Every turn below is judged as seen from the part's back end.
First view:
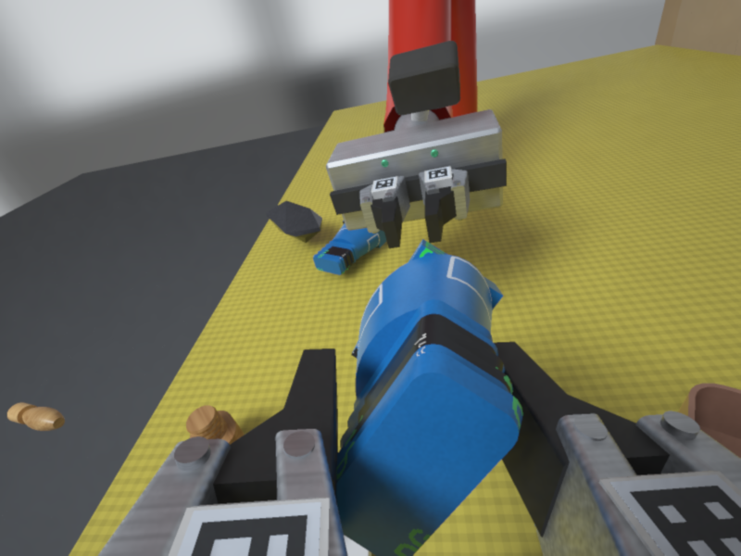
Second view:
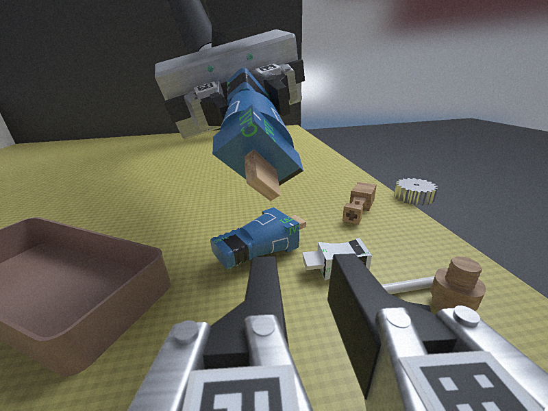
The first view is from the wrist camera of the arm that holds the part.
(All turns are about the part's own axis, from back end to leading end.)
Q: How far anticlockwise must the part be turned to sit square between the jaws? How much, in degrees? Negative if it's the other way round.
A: 31
